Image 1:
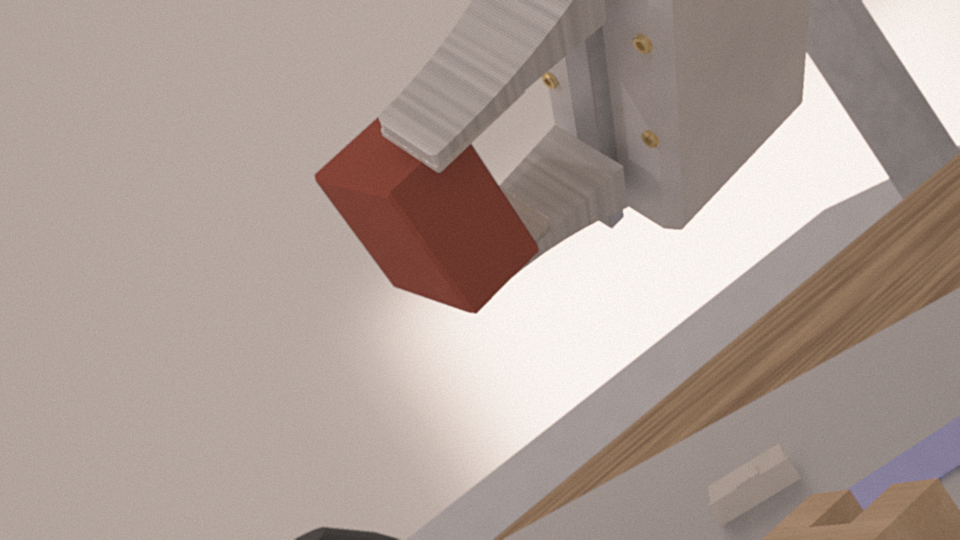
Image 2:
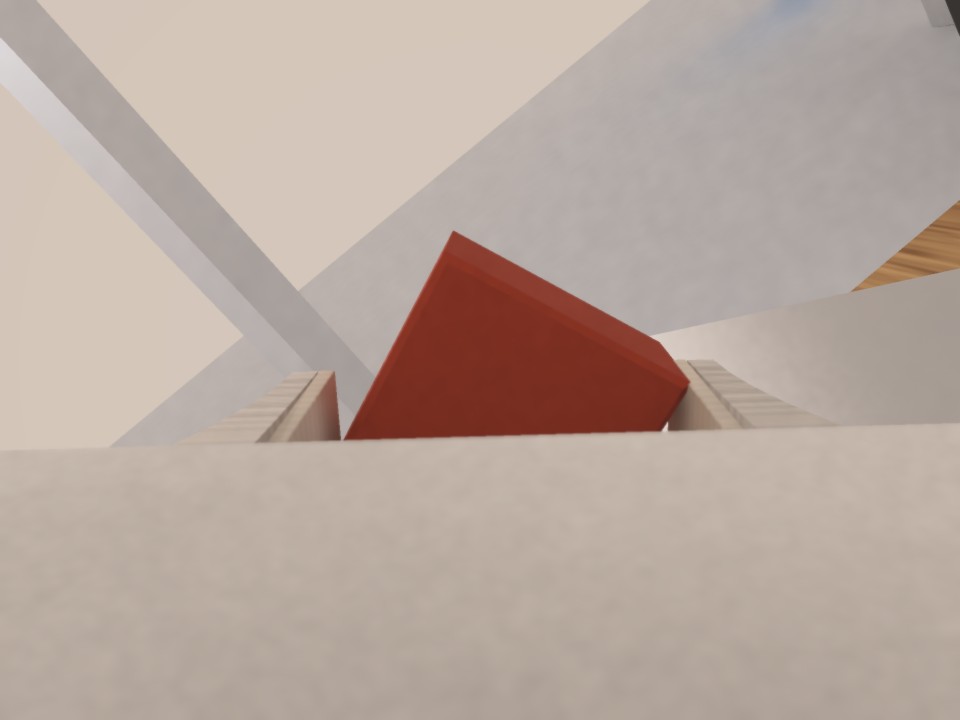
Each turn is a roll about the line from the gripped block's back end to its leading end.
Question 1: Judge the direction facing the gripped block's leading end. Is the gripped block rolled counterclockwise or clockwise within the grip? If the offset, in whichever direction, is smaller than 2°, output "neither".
counterclockwise
